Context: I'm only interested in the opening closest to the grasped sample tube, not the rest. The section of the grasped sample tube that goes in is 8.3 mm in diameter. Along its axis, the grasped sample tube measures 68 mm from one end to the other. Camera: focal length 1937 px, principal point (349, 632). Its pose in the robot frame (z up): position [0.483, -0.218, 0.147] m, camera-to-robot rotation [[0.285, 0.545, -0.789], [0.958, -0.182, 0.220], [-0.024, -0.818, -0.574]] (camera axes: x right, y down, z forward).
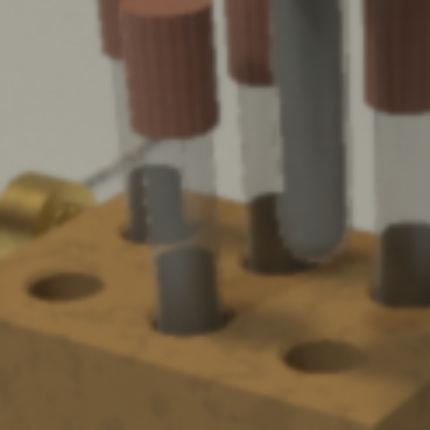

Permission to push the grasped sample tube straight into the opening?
Yes. It's lined up and straight, so slide it straight in.
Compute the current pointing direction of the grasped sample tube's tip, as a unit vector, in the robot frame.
[0.00, 0.00, -1.00]
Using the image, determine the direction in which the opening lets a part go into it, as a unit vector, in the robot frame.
[0.00, 0.00, -1.00]
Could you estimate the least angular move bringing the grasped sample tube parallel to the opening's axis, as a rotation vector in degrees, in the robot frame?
[0, 0, 0]
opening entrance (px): (324, 352)
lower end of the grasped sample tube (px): (317, 258)
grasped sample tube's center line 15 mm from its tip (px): (312, 130)
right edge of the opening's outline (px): (365, 351)
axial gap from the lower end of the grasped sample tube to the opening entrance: 11.9 mm
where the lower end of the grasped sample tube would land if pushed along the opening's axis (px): (320, 353)
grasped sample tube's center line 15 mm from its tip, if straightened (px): (312, 130)
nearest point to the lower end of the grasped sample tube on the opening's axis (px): (321, 257)
